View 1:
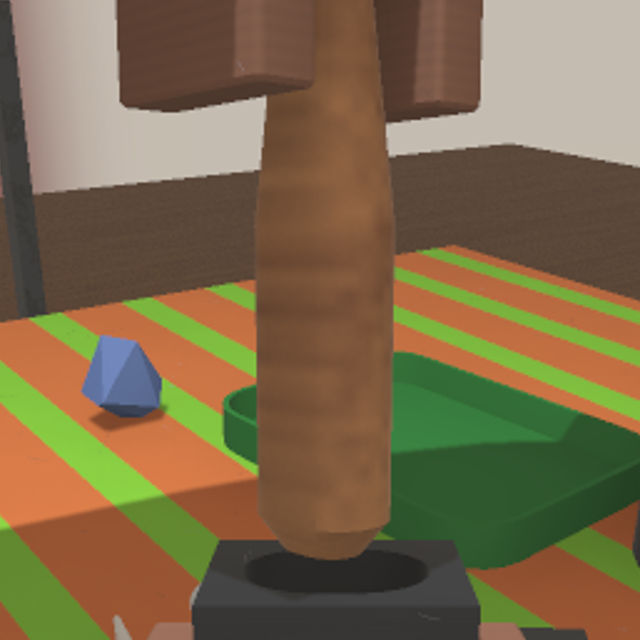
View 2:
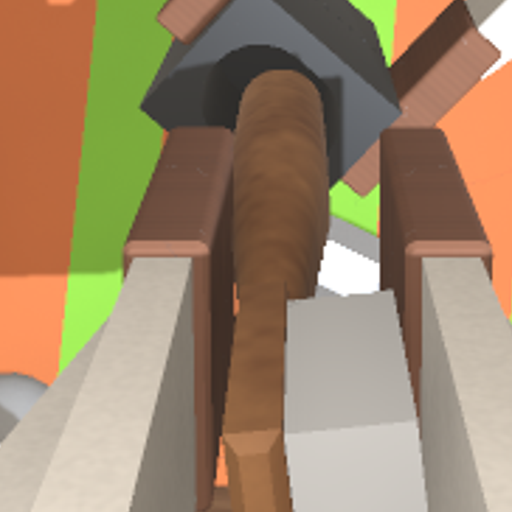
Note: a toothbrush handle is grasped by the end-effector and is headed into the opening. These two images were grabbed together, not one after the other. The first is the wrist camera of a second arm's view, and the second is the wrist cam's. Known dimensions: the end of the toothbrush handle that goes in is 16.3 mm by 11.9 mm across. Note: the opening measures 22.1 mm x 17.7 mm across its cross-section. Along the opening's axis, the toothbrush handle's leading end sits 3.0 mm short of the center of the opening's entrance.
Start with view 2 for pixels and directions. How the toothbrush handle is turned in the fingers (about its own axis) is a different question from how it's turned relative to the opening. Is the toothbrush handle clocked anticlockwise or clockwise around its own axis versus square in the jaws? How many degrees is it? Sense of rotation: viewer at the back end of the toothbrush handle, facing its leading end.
anticlockwise, 6 degrees
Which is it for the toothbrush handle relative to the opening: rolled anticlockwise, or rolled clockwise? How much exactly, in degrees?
clockwise, 42 degrees
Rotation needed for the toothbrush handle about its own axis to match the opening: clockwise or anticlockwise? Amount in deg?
anticlockwise, 42 degrees
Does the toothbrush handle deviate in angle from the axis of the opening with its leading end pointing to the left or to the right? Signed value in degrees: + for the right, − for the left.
0
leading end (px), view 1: (323, 548)
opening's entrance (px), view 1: (336, 569)
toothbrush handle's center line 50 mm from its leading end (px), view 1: (324, 89)
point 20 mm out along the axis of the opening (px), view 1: (336, 400)
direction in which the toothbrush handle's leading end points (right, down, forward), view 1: [0.00, 0.97, 0.22]
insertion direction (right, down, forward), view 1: [0.00, 0.98, 0.22]
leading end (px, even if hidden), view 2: (283, 115)
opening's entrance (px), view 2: (270, 110)
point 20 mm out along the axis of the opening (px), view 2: (266, 150)
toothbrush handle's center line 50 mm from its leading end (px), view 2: (276, 241)
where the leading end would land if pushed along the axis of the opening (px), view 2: (283, 110)
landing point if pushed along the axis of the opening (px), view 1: (323, 573)
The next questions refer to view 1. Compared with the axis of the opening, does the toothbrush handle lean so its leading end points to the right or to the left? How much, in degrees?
0 degrees
